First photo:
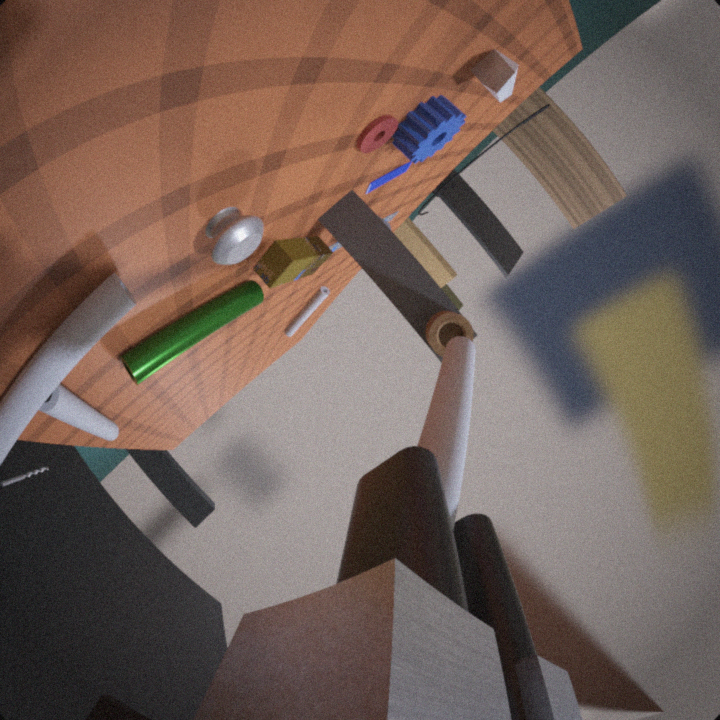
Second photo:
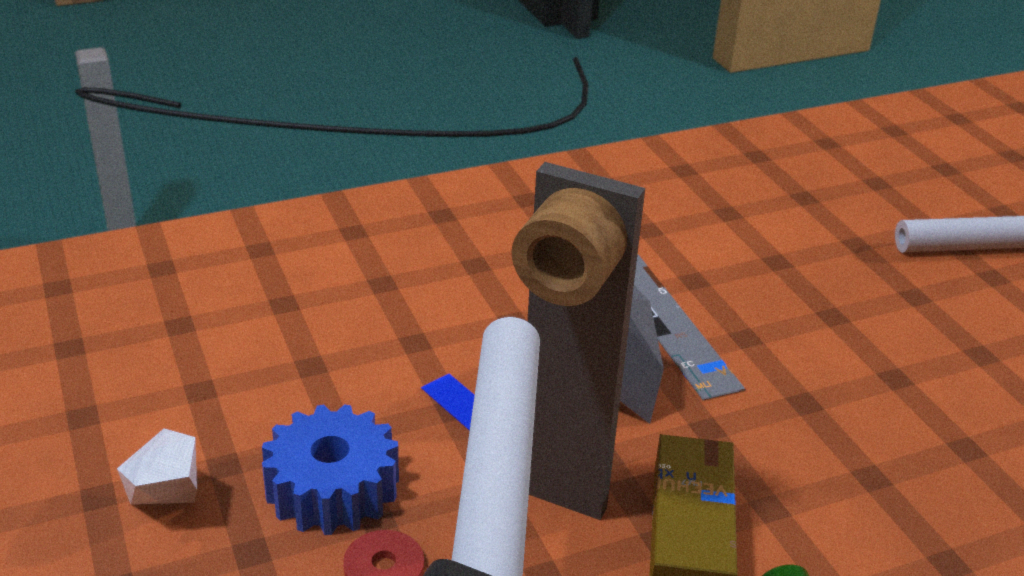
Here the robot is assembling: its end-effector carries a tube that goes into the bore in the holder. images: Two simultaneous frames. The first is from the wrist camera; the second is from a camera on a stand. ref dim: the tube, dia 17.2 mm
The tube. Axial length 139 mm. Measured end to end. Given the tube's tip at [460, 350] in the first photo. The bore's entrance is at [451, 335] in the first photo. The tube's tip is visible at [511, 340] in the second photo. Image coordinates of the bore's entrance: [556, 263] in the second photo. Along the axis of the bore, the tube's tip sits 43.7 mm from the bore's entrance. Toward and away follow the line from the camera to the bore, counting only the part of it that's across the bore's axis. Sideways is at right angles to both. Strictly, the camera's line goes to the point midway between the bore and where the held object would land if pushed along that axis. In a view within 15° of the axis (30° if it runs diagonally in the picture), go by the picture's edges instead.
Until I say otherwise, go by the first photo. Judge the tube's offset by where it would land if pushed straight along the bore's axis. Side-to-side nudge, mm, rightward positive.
2.7 mm

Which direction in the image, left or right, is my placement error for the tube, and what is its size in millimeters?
Left, 2.7 mm

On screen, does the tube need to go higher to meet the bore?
Yes

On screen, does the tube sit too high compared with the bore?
No

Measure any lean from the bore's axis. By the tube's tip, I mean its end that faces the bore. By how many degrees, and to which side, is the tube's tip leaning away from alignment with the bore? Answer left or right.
14.5 degrees, right

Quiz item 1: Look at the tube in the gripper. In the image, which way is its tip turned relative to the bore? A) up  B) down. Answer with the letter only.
A

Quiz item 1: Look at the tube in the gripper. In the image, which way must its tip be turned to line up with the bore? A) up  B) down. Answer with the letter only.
B
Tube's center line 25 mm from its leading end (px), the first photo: [457, 370]
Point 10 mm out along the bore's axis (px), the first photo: [454, 337]
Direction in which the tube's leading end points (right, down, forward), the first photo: [0.35, -0.44, 0.83]
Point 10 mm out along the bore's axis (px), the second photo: [544, 279]
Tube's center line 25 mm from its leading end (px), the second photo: [505, 393]
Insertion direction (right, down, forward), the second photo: [0.42, -0.52, 0.75]
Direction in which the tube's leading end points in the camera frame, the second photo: [0.07, -0.56, 0.83]
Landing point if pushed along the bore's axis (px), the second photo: [567, 266]
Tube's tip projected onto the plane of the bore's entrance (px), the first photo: [447, 339]
